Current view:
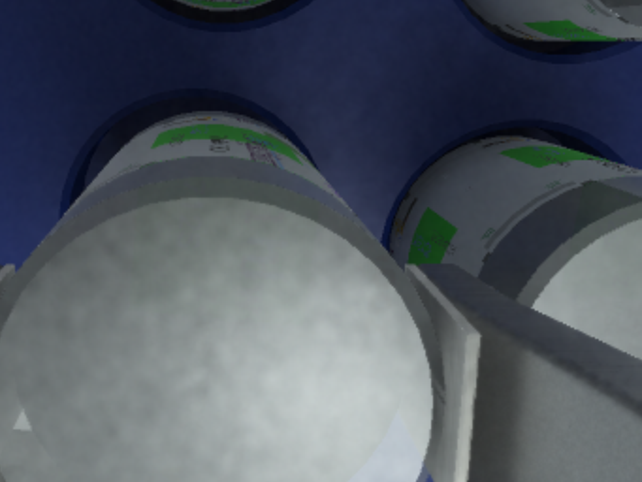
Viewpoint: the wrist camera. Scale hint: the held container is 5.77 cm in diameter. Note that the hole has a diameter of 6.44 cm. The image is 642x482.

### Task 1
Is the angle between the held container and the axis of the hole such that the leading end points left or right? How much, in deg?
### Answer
0 deg
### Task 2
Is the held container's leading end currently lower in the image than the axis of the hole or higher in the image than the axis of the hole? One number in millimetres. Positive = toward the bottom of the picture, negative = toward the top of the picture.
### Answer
-1
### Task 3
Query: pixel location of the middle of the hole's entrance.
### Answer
(193, 227)
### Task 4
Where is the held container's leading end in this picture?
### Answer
(208, 232)
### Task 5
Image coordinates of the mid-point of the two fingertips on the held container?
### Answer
(209, 337)
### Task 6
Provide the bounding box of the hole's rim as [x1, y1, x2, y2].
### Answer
[67, 97, 321, 347]
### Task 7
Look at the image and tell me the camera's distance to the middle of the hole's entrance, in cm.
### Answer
22.3 cm
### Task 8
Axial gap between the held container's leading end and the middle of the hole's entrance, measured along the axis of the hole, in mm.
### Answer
Can't tell exactly from nearly end-on: about 0 to 21 mm. A side view would help.
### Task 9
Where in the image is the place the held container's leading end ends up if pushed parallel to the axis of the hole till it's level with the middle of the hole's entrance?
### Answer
(208, 223)
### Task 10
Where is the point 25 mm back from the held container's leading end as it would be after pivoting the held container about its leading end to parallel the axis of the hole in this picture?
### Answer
(208, 257)
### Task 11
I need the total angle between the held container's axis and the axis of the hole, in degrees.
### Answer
0
